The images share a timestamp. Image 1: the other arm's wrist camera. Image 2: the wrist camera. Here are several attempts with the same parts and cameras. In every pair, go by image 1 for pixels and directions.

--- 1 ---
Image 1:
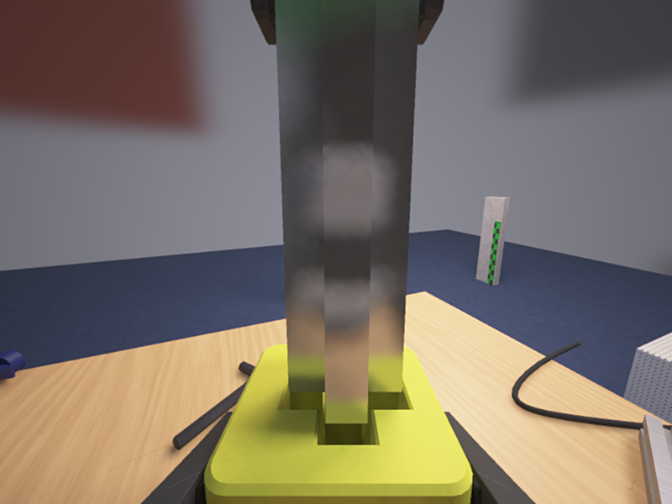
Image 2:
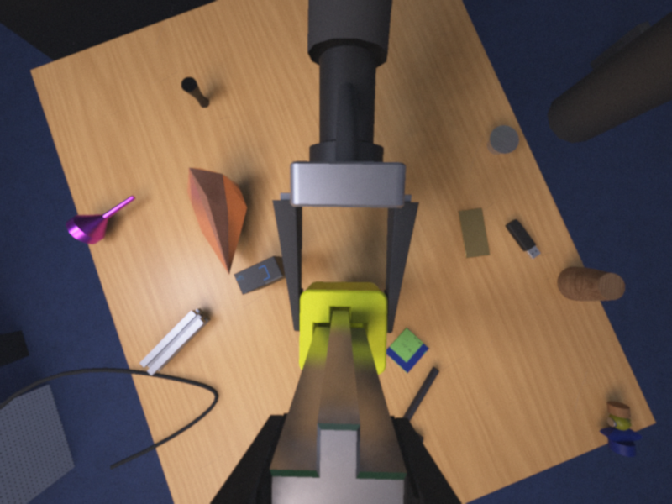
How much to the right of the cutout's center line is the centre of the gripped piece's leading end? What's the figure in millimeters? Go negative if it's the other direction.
0.0
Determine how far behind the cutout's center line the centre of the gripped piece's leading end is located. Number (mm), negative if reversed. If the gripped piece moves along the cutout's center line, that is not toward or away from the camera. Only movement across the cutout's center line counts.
0.0
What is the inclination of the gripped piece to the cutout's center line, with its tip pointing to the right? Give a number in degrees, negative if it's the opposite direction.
0
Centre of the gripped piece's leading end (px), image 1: [344, 382]
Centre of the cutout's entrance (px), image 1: [344, 389]
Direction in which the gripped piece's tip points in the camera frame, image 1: [0.00, 0.99, 0.17]

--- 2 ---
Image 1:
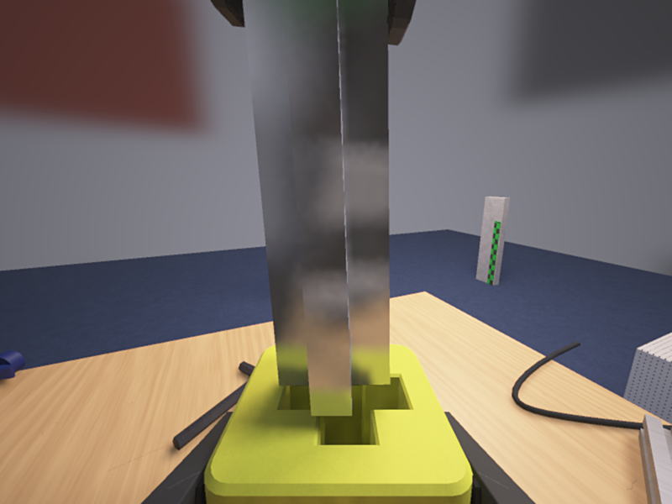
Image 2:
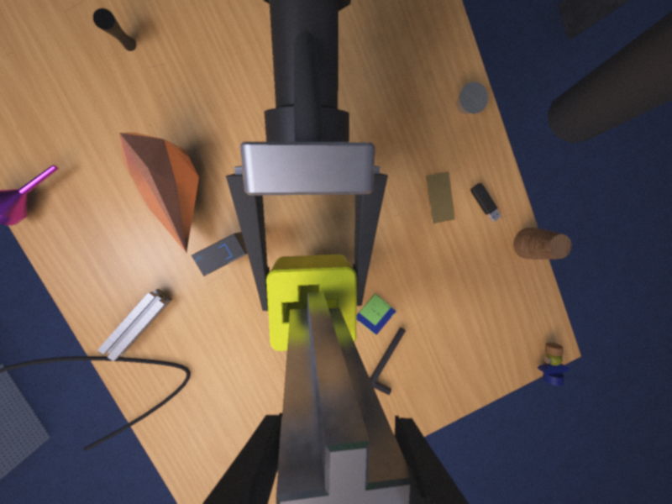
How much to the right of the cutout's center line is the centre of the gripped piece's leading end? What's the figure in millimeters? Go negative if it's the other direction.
-3.8
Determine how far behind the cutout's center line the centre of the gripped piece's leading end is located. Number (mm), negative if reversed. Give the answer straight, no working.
2.1
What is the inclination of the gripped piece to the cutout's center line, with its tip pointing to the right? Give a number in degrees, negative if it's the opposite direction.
2
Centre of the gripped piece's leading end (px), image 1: [334, 376]
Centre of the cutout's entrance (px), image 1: [344, 389]
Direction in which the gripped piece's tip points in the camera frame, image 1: [0.04, 0.98, 0.19]

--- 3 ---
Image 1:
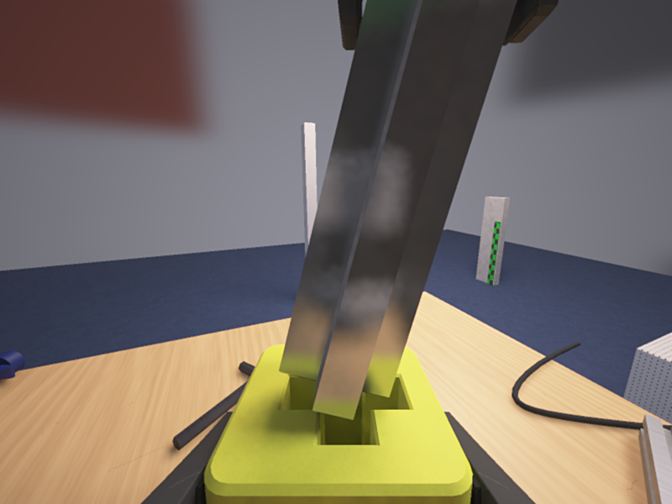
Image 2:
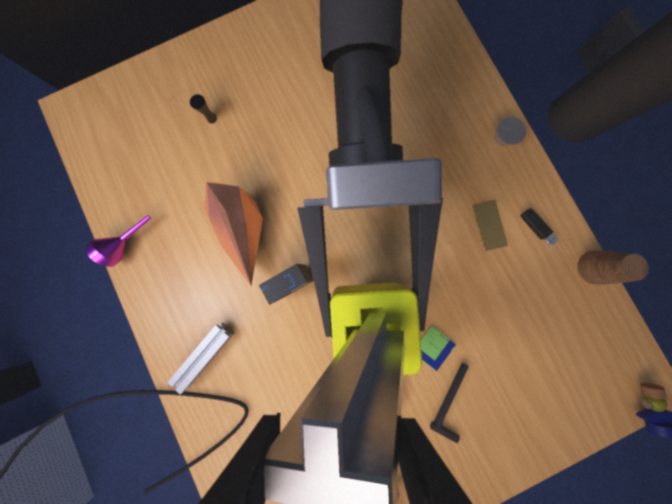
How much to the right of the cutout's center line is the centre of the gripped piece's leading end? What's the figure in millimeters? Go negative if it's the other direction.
-4.2
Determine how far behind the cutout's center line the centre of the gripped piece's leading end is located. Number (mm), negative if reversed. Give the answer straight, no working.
0.0
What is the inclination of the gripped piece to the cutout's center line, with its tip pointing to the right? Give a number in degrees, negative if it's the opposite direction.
-14
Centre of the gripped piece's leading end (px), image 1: [333, 375]
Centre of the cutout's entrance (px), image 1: [344, 389]
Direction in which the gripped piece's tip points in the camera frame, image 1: [-0.25, 0.95, 0.17]

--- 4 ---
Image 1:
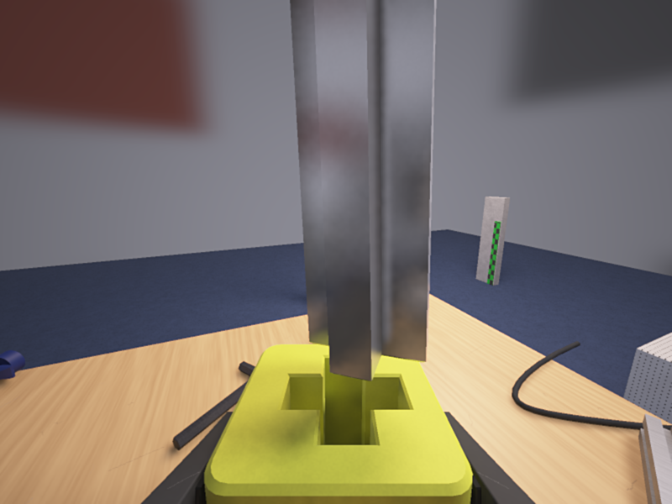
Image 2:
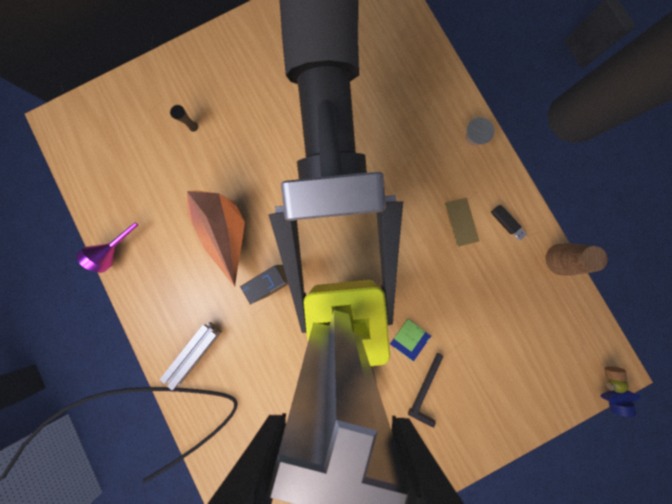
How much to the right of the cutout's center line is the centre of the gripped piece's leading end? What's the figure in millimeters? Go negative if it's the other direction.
8.4
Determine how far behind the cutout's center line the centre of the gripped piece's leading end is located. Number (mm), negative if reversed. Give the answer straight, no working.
-2.4
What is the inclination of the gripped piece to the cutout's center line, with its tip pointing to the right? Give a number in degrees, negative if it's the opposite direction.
2
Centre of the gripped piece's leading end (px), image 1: [367, 344]
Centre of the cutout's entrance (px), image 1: [344, 389]
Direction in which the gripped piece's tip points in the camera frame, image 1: [0.03, 0.98, 0.17]
